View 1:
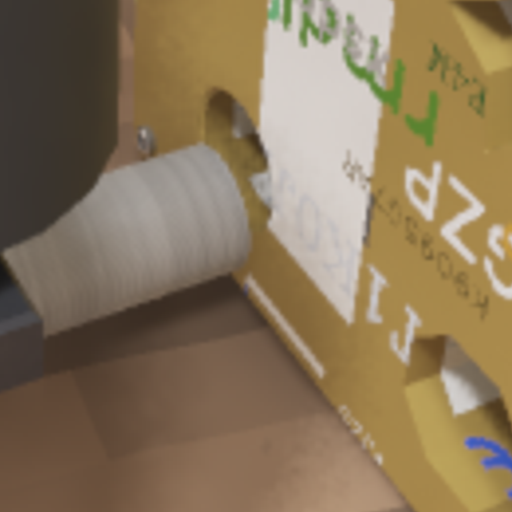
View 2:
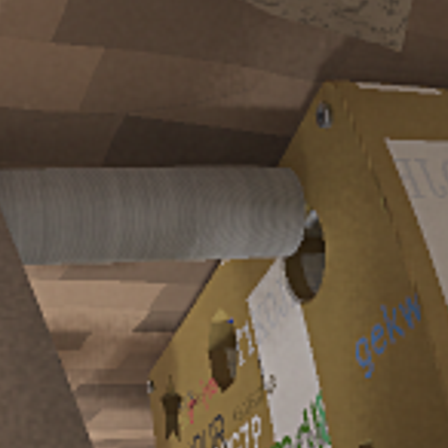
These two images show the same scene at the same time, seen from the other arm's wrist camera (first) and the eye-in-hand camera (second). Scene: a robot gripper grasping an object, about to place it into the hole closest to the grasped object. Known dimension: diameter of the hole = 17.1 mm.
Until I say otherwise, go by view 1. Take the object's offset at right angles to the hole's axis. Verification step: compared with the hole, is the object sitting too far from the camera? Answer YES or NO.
YES
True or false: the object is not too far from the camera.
False
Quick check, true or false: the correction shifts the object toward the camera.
True
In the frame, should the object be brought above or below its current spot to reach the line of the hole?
Above
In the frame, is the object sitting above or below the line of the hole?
Below
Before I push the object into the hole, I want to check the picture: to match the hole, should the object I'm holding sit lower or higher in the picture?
higher
